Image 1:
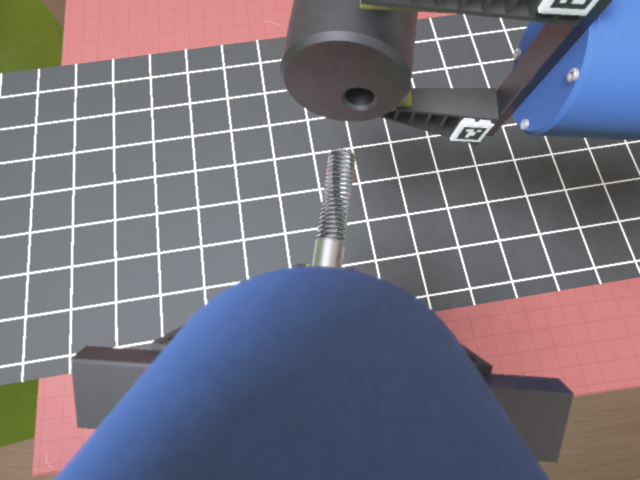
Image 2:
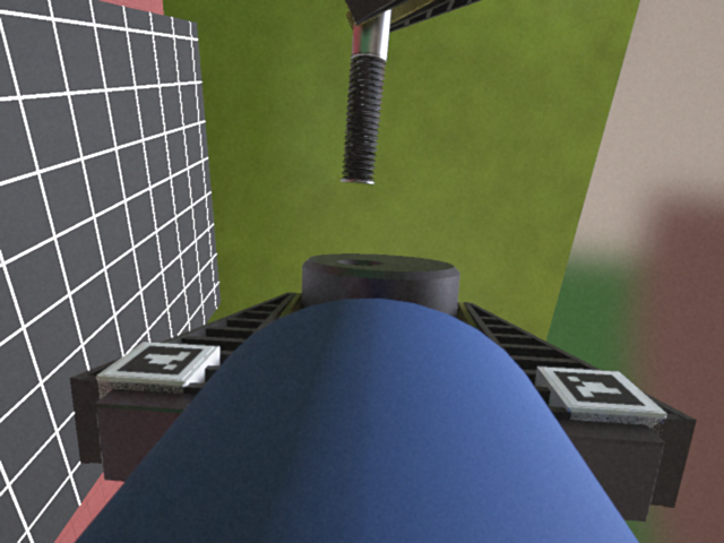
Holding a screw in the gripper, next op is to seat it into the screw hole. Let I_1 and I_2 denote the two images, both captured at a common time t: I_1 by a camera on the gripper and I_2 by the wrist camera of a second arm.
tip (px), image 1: (342, 155)
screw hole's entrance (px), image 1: (359, 99)
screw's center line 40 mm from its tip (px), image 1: (330, 244)
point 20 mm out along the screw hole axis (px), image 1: (353, 140)
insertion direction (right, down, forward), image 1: [0.14, -0.96, 0.26]
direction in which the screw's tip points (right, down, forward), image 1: [0.14, -0.94, 0.30]
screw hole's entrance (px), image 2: (360, 262)
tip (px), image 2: (357, 183)
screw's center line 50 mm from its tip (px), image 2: (371, 26)
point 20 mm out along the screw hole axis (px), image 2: (363, 202)
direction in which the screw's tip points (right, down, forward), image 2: [-0.09, 0.99, 0.14]
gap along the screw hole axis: 26.4 mm
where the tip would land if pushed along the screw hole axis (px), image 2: (353, 260)
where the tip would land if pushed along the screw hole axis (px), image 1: (349, 101)
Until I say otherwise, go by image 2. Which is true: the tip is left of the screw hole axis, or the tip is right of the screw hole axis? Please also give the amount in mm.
left, 2.4 mm
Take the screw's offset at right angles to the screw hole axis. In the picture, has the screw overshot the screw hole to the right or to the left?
It has overshot to the left.
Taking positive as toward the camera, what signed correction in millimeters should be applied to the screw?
+3.9 mm
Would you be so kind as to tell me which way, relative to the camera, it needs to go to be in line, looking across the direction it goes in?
Toward the camera
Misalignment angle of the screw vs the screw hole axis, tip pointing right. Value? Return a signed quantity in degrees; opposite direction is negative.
-3
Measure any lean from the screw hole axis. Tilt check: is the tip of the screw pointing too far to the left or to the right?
left
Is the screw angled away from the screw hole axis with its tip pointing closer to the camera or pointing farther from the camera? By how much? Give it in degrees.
0°
